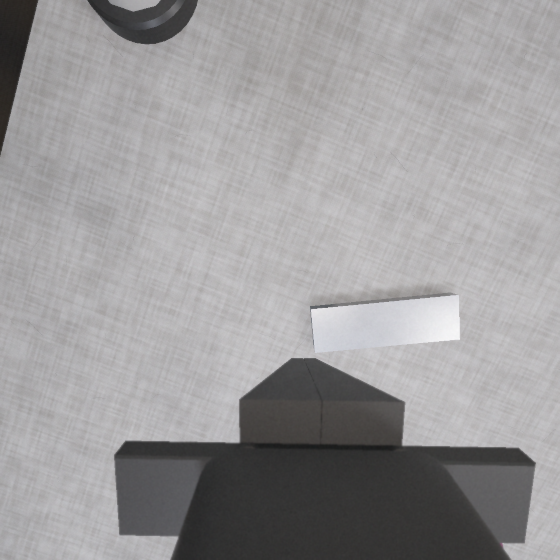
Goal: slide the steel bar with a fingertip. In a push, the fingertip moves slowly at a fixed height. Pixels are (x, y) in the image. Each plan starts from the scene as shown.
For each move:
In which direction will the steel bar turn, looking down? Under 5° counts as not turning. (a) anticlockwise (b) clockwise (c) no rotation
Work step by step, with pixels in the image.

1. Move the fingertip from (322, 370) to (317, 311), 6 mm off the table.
Center of mass: (383, 322)
Looking along the push, its line passes 59 mm left of the center of mass.
Pushing on the left turns it clockwise.
Answer: b

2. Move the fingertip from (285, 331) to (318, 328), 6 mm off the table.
Center of mass: (383, 322)
The line of the push goes through the center of mass.
That leaves almost no lever to turn it.
Answer: c

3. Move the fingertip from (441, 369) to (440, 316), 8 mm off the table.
Center of mass: (383, 322)
Looking along the push, its line passes 51 mm right of the center of mass.
Pushing on the right turns it counterclockwise.
Answer: a

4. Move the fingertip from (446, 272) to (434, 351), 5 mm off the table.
Center of mass: (383, 322)
Looking along the push, its line passes 51 mm left of the center of mass.
Pushing on the left turns it clockwise.
Answer: b

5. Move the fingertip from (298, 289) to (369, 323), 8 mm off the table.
Center of mass: (383, 322)
Looking along the push, its line passes 6 mm right of the center of mass.
Pushing on the right turns it counterclockwise.
Answer: a

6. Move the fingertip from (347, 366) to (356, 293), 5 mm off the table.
Center of mass: (383, 322)
Looking along the push, its line passes 27 mm left of the center of mass.
Pushing on the left turns it clockwise.
Answer: b
